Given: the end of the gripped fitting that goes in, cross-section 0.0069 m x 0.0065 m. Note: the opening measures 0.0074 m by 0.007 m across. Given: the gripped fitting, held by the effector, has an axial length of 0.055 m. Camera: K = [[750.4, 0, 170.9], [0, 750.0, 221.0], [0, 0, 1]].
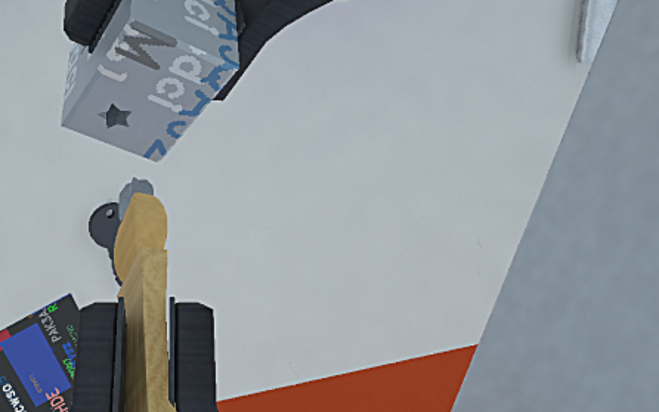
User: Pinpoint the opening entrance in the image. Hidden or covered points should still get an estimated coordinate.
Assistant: (115, 116)

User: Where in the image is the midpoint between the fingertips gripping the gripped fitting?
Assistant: (147, 314)

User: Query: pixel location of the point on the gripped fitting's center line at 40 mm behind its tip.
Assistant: (145, 371)

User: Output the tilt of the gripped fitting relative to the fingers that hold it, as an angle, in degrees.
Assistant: 4.5°

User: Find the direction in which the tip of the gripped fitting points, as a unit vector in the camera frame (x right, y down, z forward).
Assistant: [-0.06, -0.77, 0.63]

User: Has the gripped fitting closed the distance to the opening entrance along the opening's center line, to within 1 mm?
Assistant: No

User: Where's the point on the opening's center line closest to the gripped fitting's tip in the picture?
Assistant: (111, 174)

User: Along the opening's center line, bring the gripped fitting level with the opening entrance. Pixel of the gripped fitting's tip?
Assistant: (139, 126)

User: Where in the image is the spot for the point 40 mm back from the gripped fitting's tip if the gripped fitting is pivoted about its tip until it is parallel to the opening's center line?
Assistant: (129, 376)

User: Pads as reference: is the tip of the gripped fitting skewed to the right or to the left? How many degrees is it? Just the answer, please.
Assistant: Left, 3.9°

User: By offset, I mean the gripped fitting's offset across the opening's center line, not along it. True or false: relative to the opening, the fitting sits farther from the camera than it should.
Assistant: True

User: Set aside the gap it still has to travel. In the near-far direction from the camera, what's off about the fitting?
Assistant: It's too far from the camera.

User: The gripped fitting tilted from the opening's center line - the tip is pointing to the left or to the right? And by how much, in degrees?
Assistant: Left, 3.7°

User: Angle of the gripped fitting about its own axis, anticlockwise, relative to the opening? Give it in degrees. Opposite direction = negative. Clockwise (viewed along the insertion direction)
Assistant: +11.3

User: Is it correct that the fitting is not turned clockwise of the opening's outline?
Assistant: Yes

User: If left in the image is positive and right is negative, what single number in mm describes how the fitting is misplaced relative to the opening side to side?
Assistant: -5.0 mm

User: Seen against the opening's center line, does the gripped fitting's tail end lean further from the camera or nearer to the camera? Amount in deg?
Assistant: Nearer, 2.6°

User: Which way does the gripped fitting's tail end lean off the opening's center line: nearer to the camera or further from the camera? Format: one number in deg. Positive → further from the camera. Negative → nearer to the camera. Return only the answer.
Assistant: -2.6
